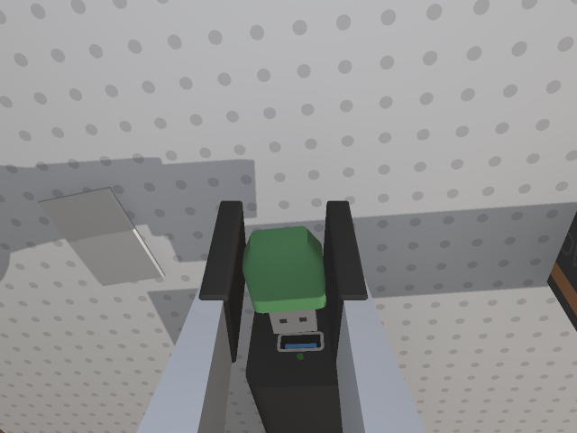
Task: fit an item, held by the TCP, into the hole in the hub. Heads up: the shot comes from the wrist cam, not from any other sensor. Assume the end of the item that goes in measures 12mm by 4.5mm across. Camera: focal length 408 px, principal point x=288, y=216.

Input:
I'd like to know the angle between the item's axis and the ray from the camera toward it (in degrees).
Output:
36°

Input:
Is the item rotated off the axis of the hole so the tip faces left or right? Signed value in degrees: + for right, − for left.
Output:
0

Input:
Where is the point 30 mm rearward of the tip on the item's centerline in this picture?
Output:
x=280, y=248

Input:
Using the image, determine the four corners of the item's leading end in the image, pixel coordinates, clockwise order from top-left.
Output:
x=274, y=320, x=316, y=317, x=317, y=331, x=273, y=334

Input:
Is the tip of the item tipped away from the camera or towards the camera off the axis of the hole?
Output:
Away

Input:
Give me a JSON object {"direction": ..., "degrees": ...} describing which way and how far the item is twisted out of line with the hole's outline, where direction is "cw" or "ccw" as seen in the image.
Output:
{"direction": "ccw", "degrees": 3}

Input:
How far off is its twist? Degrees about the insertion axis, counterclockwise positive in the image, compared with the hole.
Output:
+3

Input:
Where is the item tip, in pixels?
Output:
x=295, y=326

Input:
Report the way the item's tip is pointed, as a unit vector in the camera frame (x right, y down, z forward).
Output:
[0.12, 0.77, 0.63]

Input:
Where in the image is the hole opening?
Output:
x=300, y=341

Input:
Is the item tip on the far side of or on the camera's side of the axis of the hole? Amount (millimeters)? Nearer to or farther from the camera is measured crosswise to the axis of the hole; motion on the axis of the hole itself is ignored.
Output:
Camera's side, 4 mm

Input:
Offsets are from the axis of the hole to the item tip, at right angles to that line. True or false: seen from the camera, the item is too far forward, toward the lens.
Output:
True

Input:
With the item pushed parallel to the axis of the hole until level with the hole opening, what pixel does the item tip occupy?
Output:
x=301, y=353
